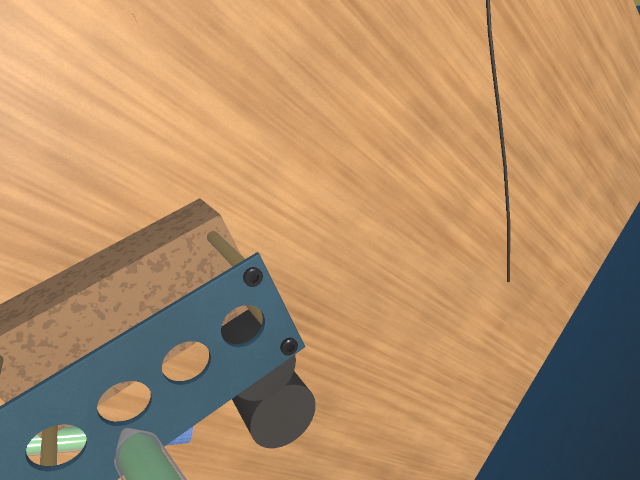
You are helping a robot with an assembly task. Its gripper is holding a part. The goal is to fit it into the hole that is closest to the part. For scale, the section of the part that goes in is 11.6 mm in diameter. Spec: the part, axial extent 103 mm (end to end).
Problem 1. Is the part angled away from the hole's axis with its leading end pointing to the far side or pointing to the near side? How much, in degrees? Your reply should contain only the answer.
Far side, 5°

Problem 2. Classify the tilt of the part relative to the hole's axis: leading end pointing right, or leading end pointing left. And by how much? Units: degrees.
Left, 11°

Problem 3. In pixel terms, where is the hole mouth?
x=125, y=403

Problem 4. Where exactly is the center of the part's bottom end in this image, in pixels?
x=125, y=433

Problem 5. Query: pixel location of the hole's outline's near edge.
x=121, y=382

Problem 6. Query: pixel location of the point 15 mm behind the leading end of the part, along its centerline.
x=143, y=462

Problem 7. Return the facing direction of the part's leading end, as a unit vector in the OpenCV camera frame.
[-0.63, -0.16, 0.76]

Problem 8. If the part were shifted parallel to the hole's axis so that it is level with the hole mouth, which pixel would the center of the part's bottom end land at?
x=121, y=405
